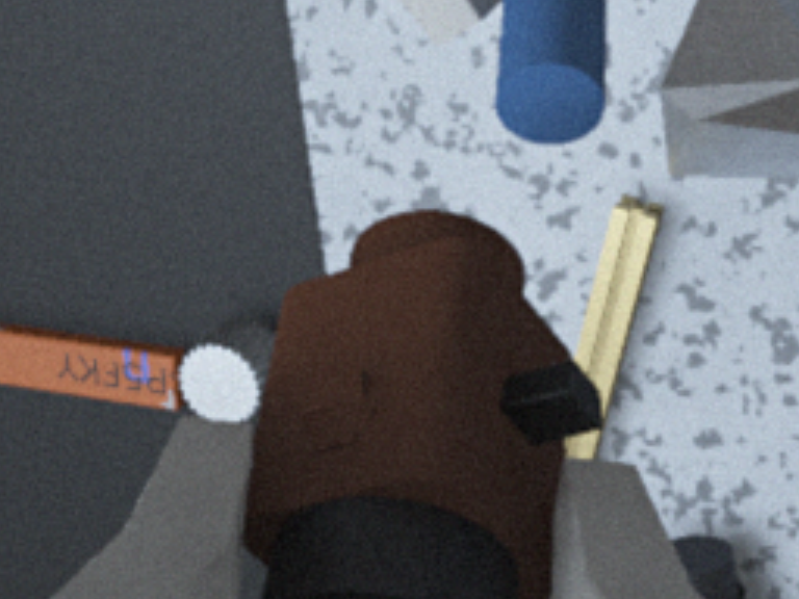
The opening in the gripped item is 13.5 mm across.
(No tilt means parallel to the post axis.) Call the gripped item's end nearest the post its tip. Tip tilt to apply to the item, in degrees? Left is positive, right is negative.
+2°

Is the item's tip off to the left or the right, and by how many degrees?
The right, 2°

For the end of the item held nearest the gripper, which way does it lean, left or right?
left

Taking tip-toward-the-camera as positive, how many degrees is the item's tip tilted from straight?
2 degrees

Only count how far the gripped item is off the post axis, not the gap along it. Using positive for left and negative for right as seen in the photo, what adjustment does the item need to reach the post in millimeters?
-10.9 mm
